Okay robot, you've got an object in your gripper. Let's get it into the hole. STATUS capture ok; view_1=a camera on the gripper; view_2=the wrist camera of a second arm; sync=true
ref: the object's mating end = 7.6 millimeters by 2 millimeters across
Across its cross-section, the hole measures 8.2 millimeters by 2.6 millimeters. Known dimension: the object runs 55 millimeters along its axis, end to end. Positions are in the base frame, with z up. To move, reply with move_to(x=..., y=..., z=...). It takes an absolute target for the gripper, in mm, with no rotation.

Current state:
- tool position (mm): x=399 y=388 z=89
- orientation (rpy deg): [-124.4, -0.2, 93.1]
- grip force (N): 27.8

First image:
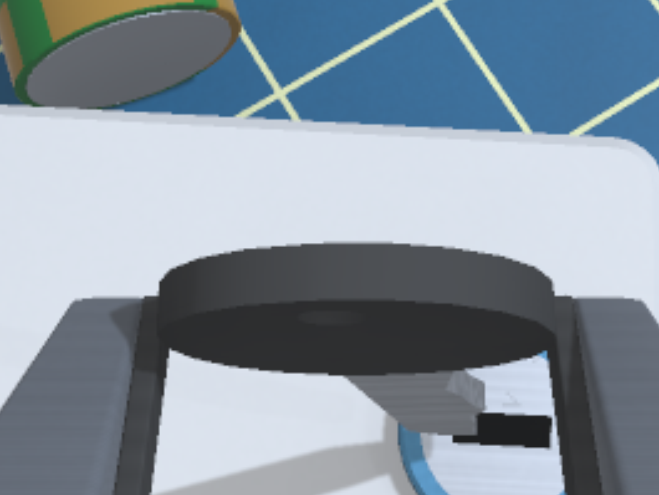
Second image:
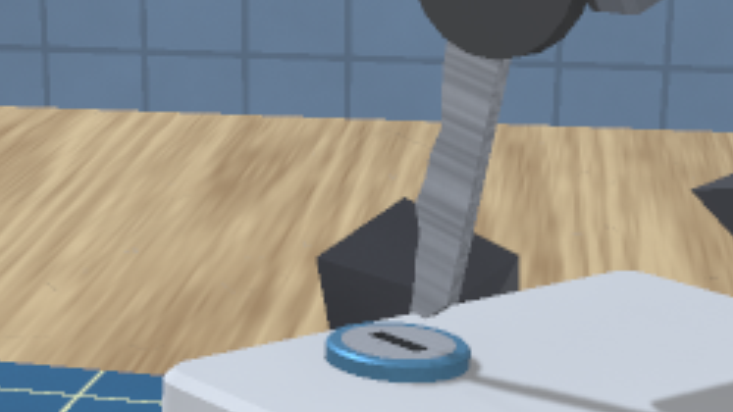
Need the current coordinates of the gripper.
x=399 y=388 z=89
